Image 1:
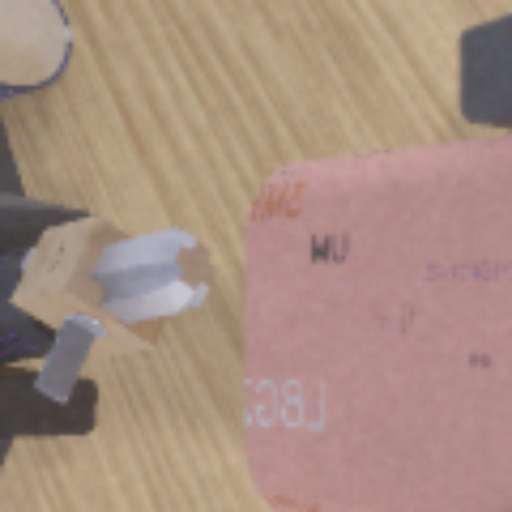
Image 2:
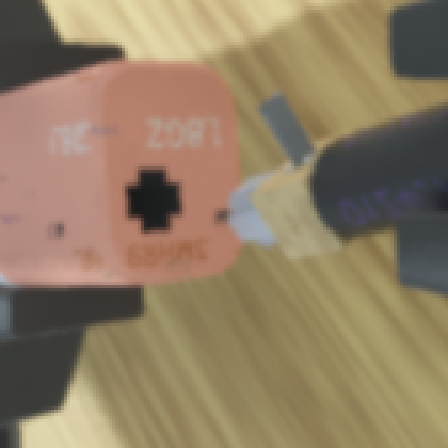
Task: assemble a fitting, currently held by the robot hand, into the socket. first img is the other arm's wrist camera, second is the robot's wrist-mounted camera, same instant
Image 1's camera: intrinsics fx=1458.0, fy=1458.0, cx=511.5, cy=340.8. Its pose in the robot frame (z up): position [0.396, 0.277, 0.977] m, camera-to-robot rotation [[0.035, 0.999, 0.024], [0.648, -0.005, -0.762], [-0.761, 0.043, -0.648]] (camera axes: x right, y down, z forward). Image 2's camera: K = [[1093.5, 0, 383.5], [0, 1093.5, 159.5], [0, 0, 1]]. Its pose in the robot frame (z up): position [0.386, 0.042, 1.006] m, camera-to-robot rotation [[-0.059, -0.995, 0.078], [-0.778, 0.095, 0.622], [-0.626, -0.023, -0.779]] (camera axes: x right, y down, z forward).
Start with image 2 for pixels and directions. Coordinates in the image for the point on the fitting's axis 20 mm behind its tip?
(340, 189)
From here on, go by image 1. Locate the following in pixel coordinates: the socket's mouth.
(313, 294)
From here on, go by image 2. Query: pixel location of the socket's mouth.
(154, 200)
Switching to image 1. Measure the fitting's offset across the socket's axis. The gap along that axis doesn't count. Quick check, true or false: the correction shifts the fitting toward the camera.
True
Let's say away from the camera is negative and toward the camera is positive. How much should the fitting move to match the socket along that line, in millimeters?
+1 mm
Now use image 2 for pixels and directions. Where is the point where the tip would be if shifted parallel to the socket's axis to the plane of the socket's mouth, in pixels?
(161, 222)
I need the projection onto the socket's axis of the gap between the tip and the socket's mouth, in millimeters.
19 mm
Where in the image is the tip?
(243, 216)
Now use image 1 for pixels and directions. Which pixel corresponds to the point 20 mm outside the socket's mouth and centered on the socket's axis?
(184, 298)
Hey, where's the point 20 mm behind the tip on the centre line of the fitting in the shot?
(84, 291)
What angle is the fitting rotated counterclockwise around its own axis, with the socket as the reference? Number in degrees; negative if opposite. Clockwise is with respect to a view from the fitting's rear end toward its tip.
30
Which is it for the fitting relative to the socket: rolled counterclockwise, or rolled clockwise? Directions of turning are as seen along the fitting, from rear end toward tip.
counterclockwise
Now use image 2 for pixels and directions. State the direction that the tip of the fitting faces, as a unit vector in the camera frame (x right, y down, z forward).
[-0.66, 0.19, 0.72]
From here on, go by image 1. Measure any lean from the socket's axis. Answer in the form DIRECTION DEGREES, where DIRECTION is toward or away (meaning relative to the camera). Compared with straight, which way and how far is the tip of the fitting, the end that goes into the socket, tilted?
away 2
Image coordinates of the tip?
(195, 265)
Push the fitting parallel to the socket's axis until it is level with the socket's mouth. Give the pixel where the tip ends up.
(321, 258)
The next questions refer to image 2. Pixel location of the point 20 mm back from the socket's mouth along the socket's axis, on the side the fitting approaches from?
(238, 190)
